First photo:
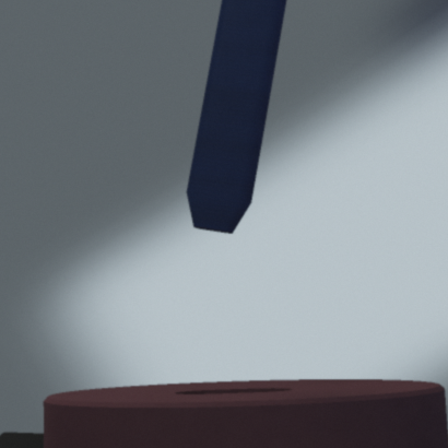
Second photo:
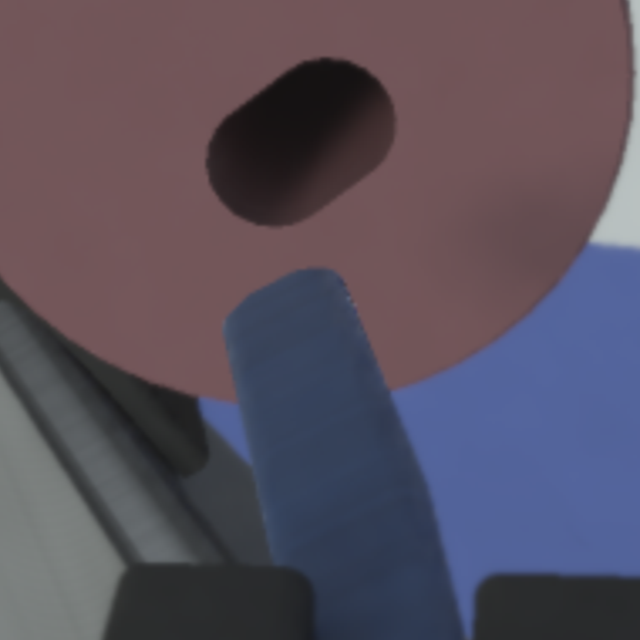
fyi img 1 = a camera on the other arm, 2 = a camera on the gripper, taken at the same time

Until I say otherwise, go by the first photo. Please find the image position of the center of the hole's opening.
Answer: (233, 391)

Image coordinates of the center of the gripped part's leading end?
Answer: (213, 230)

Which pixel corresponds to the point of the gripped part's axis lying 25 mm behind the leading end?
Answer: (248, 31)

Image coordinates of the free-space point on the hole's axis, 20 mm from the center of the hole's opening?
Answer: (227, 224)

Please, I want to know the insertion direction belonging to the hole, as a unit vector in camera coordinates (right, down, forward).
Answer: [0.03, 0.99, -0.13]

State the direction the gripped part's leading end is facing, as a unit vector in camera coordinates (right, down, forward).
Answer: [-0.18, 0.97, -0.14]

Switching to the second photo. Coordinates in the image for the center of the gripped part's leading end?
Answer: (279, 294)

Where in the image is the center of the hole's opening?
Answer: (300, 143)

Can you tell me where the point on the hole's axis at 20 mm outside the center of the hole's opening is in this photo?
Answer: (275, 251)

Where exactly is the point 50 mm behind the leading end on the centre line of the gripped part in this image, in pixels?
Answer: (368, 581)

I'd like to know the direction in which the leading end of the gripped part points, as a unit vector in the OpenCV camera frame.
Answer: [-0.05, -0.12, 0.99]

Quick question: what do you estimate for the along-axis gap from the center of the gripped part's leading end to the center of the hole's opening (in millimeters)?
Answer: 19 mm

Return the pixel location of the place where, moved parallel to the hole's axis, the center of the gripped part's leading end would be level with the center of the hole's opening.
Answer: (302, 187)

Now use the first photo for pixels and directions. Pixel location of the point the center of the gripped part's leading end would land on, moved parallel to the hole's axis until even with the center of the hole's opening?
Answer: (218, 392)

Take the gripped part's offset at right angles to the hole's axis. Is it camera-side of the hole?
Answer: Yes.

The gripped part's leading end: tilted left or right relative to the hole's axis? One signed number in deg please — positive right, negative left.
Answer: -12

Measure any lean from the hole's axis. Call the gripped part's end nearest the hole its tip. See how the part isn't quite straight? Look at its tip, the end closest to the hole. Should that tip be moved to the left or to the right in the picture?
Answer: Right

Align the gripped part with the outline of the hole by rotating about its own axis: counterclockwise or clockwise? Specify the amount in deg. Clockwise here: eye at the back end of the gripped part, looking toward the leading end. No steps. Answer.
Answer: counterclockwise, 13°

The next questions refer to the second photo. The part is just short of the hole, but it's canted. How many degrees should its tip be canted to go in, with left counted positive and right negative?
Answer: -7°

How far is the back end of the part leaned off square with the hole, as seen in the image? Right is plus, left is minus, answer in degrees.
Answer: 7°
